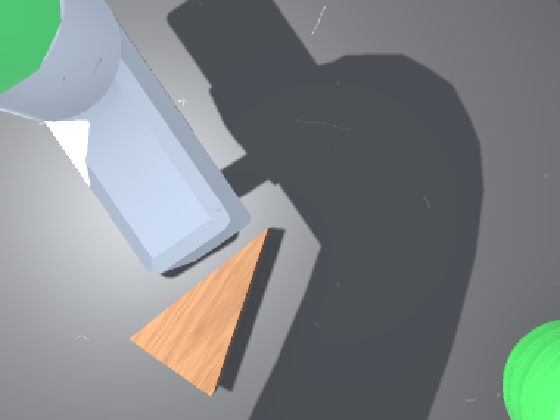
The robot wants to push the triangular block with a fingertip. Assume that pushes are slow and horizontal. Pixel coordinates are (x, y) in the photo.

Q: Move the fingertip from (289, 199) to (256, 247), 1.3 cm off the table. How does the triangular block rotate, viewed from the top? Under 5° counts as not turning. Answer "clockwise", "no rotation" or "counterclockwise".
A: no rotation
